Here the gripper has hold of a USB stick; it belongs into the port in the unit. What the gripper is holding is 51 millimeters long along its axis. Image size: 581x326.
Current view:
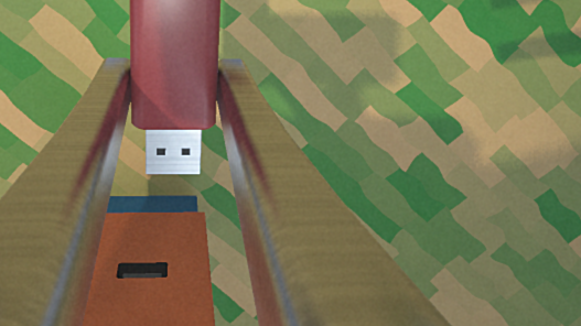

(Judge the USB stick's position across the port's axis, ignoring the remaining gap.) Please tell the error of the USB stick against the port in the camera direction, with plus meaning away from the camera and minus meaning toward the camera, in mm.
-5.3 mm

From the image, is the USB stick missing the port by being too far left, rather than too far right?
No
